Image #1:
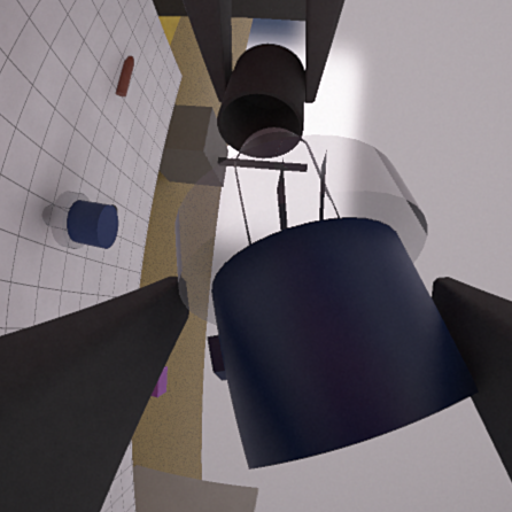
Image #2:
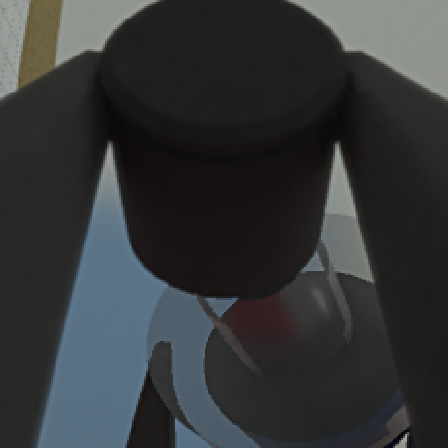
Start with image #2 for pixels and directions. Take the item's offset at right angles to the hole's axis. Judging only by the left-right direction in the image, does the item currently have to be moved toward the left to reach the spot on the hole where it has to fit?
Yes

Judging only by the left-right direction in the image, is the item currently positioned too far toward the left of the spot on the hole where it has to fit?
No

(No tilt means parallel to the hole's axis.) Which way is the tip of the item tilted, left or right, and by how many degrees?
Left, 15.8 degrees

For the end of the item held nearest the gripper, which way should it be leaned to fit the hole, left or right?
left
